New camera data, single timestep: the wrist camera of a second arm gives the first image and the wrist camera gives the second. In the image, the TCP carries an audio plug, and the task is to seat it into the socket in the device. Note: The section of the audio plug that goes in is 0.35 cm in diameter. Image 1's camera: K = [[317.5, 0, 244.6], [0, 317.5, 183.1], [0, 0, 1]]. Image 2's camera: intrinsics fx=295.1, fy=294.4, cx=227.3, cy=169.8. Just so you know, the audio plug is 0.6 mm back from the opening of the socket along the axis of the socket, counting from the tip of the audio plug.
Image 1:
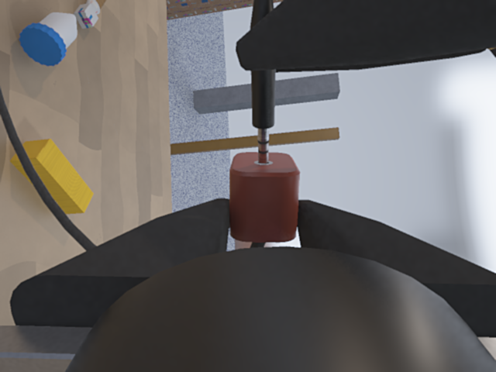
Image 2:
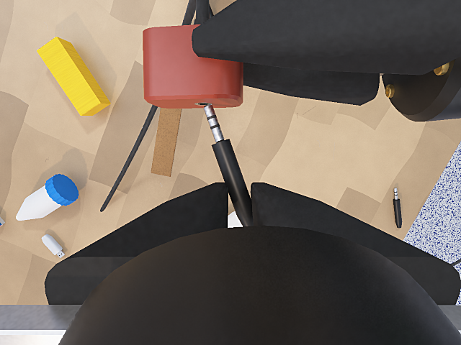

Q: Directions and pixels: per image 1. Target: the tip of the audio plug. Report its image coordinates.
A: (263, 162)
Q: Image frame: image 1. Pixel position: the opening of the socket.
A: (263, 162)
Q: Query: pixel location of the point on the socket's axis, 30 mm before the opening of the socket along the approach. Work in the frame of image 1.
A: (265, 69)
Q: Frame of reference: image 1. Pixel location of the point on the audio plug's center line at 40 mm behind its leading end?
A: (263, 33)
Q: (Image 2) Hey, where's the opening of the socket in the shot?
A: (203, 103)
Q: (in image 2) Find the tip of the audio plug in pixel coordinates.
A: (207, 105)
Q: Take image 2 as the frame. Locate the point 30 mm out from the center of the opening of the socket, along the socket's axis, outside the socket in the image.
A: (203, 186)
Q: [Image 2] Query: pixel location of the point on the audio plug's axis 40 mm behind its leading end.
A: (244, 208)
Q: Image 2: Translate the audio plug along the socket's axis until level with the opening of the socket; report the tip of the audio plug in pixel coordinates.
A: (207, 103)
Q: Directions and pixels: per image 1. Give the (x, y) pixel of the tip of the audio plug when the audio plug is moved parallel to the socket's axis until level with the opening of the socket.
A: (263, 163)
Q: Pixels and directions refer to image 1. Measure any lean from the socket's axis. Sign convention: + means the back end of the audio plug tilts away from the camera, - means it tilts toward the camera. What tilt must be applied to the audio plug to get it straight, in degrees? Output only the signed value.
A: +20
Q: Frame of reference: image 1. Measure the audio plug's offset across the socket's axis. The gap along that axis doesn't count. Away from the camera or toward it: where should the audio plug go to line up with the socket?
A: Away from it
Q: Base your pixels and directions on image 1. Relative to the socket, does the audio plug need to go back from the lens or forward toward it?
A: Back from the lens, 1.5 mm.
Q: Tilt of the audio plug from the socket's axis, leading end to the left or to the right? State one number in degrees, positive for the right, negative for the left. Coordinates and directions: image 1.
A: 1
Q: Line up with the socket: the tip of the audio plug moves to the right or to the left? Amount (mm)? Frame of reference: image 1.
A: Right, 0.1 mm
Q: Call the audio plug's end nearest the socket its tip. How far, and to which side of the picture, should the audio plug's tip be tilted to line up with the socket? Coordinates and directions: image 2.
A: 19° to the right
